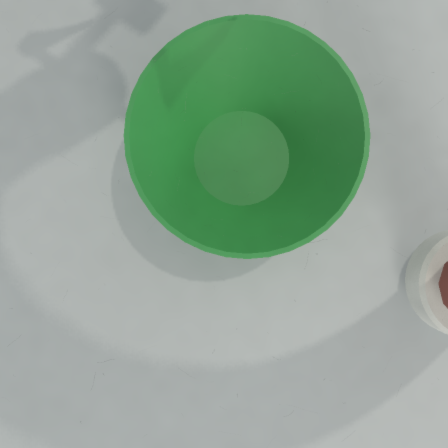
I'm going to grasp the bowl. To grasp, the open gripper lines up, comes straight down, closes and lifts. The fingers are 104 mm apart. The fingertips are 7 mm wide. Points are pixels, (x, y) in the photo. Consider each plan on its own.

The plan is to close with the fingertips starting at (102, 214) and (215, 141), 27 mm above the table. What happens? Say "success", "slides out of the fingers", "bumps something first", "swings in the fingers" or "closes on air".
swings in the fingers

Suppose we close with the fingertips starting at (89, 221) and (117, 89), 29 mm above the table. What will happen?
The fingers miss it, and close on air.
